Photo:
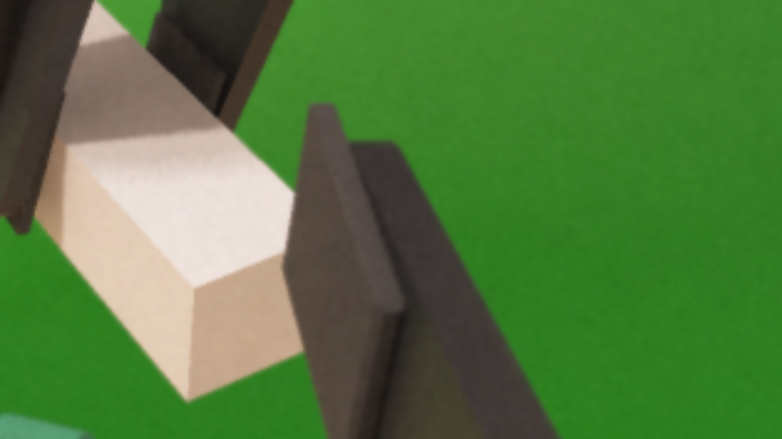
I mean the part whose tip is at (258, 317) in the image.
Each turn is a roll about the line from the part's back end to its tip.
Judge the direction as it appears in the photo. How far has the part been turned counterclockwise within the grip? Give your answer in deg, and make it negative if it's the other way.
13
